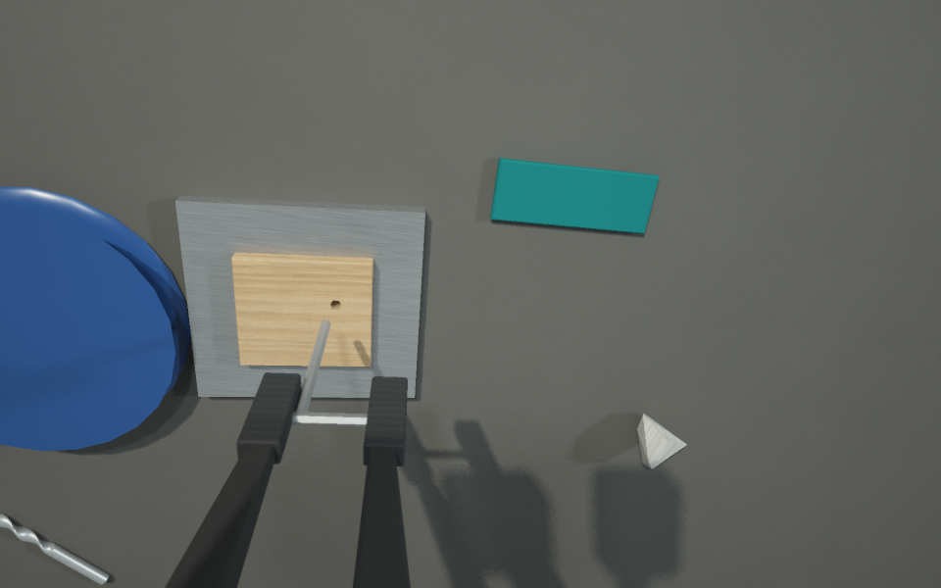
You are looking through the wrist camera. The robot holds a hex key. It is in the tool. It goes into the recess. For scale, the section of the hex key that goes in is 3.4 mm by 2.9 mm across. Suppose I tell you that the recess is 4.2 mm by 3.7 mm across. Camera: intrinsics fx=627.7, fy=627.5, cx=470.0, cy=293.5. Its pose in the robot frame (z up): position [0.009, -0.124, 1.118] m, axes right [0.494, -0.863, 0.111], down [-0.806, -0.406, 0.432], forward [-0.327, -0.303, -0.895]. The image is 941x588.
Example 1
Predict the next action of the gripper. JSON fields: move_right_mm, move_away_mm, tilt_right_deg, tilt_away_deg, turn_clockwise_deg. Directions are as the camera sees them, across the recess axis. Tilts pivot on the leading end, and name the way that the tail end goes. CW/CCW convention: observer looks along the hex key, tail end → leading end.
{"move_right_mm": 2.1, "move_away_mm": 2.9, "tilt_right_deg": 2, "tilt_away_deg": -1, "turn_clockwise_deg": 0}
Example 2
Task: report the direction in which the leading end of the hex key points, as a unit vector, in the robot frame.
[0.03, -0.03, -1.00]
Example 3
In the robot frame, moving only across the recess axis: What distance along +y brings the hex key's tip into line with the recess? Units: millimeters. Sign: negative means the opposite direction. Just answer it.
-2.8
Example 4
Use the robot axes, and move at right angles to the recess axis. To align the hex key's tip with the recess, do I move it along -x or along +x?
-x
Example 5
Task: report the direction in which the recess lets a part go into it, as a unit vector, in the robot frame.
[0.00, 0.00, -1.00]
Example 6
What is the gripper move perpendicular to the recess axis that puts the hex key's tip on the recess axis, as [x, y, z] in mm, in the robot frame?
[-2.2, -2.8, 0.0]
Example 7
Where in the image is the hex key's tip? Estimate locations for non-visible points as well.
[326, 323]
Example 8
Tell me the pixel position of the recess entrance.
[335, 305]
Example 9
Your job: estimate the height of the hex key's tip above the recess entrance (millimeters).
20.2
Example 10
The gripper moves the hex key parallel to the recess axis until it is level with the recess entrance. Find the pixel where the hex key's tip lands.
[331, 297]
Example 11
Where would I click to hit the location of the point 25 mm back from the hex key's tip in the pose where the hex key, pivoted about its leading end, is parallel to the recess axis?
[318, 362]
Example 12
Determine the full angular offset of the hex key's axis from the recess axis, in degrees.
3
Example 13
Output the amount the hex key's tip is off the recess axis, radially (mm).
3.5
